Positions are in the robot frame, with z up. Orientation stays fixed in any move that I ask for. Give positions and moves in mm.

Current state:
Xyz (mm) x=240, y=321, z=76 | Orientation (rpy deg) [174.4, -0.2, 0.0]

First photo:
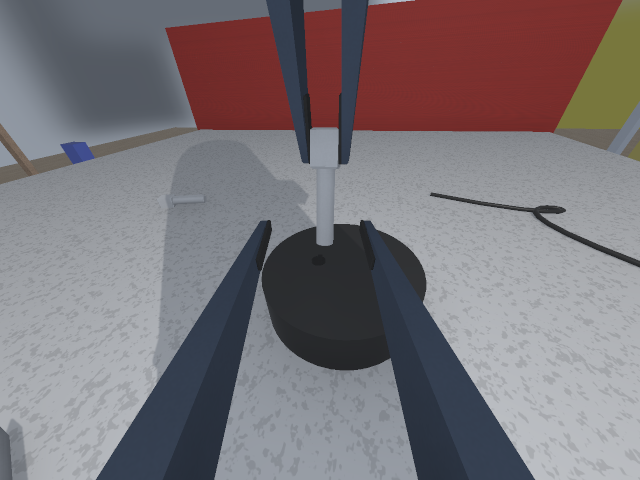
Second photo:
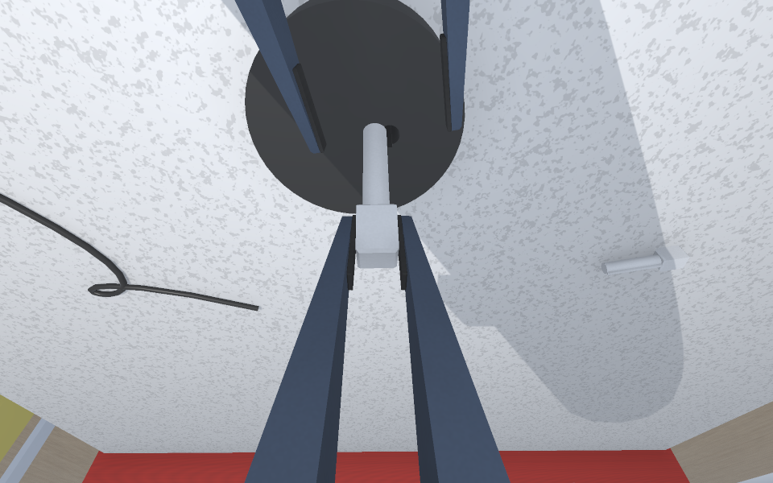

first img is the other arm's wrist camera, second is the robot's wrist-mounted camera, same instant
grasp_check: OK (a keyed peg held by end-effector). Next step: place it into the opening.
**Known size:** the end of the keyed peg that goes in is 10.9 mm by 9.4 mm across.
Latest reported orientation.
[174.4, -0.2, 0.0]
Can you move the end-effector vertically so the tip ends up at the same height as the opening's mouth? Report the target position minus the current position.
x=0, y=0, z=-26
